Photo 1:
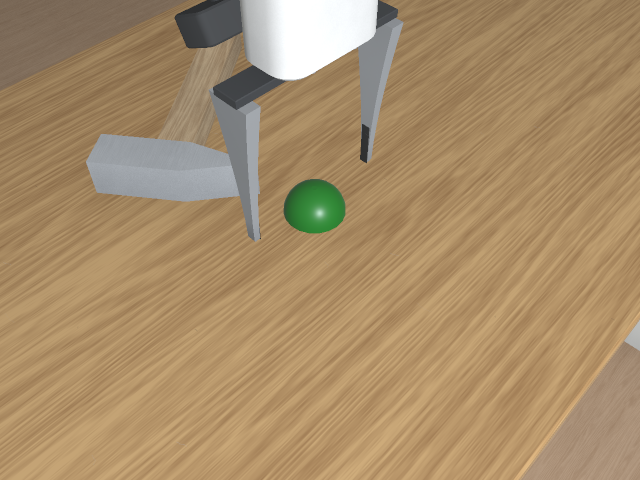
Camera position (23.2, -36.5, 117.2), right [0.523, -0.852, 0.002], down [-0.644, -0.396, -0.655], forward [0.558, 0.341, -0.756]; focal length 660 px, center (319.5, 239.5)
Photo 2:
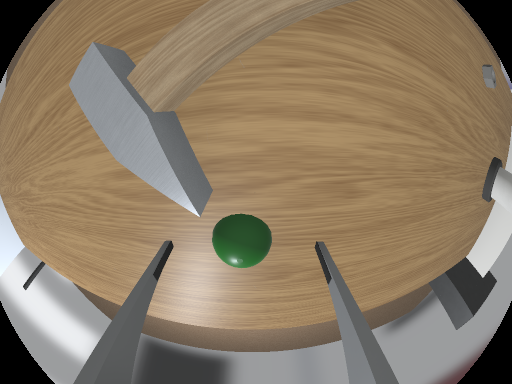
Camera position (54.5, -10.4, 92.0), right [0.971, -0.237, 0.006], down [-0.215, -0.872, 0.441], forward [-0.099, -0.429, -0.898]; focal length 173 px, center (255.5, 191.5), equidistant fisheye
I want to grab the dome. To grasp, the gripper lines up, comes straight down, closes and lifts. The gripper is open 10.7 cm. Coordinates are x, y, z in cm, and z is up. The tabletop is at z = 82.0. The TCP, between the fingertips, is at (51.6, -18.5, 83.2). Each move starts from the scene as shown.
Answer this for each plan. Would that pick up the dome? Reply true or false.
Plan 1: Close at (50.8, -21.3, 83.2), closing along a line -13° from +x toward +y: false
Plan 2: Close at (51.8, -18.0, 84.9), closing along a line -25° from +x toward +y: false
